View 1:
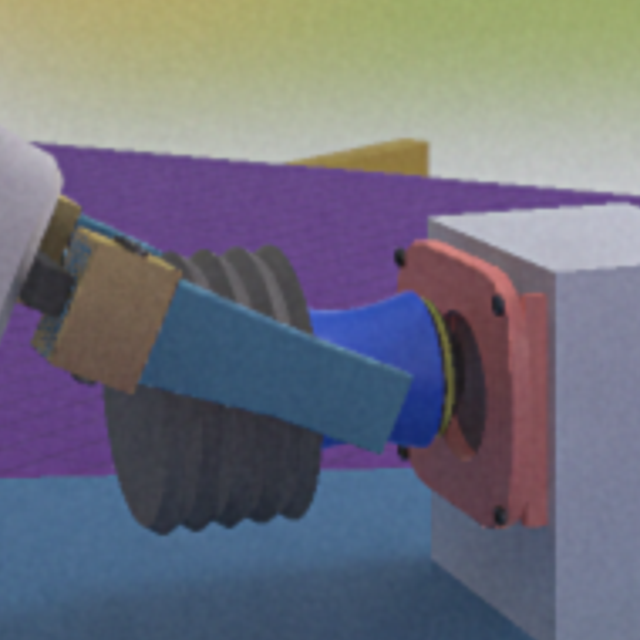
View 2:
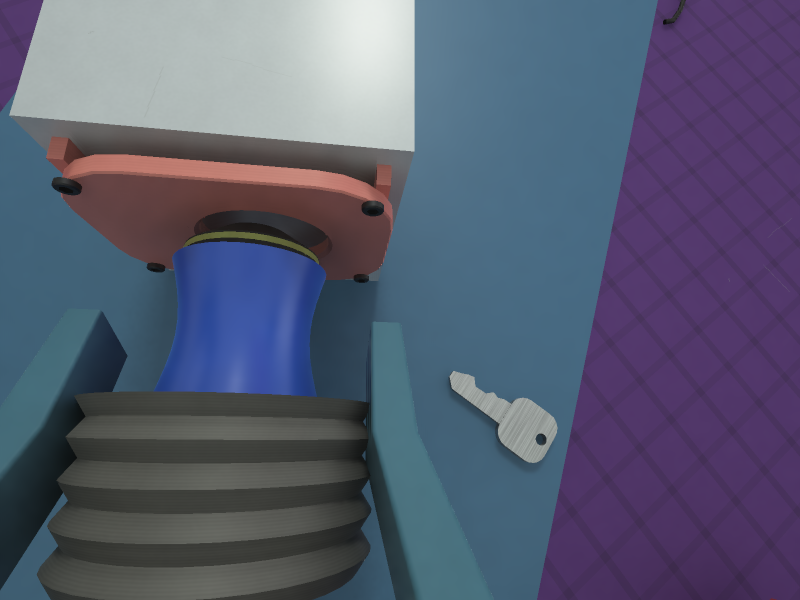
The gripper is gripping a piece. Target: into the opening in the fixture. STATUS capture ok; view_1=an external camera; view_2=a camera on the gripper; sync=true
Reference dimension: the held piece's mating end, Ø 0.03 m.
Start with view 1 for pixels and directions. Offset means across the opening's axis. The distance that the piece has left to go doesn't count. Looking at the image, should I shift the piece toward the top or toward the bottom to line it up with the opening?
Shift it toward the bottom of the image.
